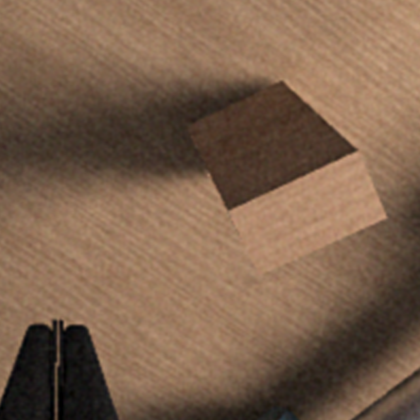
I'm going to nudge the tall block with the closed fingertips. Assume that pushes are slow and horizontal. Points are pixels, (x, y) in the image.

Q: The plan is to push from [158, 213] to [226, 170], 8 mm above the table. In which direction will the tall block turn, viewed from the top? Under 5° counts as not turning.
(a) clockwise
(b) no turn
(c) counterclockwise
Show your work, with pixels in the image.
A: In the image, it goes mostly right.
The center of mass is at [272, 165]. Projected to the push's height, it's at [250, 136].
The push's line passes below the center of mass.
Pushing right, below the center of mass, turns it counterclockwise.
Answer: c
